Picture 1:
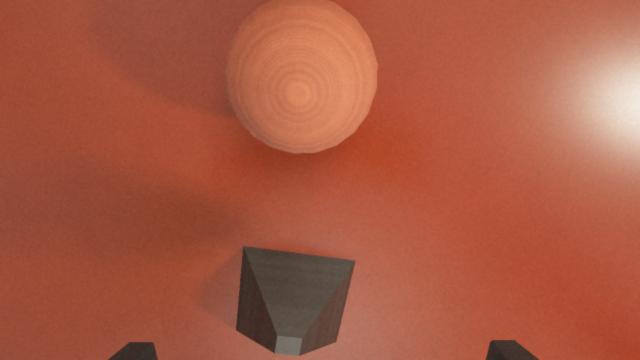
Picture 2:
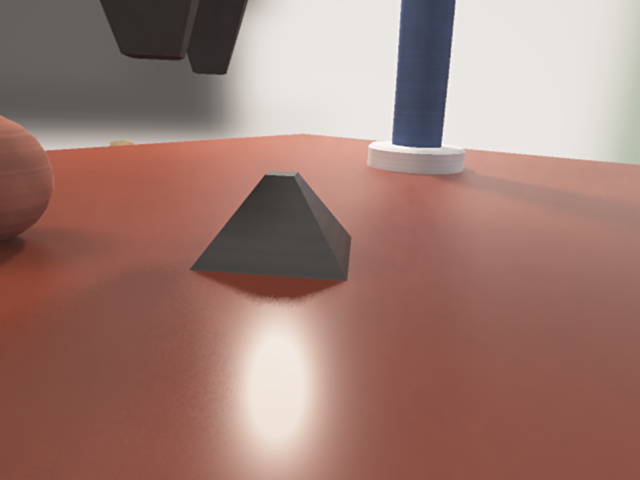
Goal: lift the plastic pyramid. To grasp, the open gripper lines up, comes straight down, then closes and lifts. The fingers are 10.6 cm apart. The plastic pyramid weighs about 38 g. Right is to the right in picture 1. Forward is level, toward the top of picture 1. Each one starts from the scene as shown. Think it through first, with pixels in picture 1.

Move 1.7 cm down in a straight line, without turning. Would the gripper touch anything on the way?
Path of the gripper's tip: (321, 357) to (321, 318)
Height above the table: 6.9 cm to 5.3 cm
Nothing is in the way.
Answer: No.

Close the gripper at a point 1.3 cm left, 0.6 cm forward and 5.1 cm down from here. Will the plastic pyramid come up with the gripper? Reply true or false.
Open fingertips: (169, 251) and (413, 250)
Their height above the table: 1.9 cm
Way in: clear.
Between the pads: nothing. They close 1.8 cm to the side of it.
Answer: false
